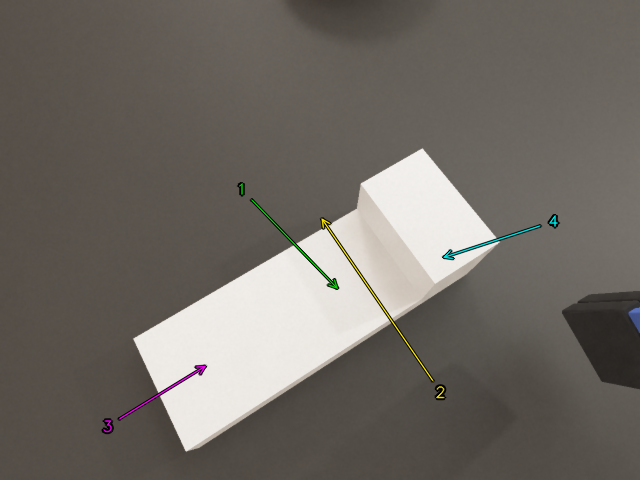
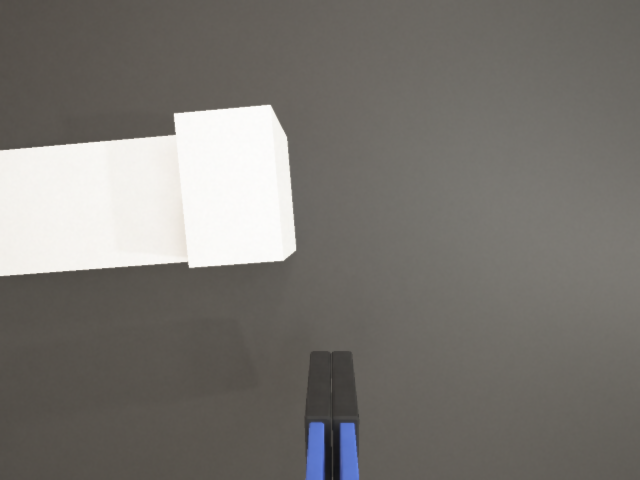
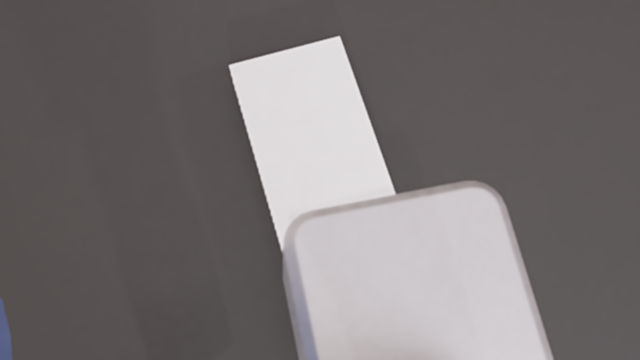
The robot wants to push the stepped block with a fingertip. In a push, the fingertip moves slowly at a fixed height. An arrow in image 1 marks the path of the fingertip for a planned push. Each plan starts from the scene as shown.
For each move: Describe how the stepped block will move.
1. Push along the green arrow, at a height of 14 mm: It slides along with almost no turn.
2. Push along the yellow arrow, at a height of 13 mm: It slides, and turns counterclockwise by about 40° (seen from above).
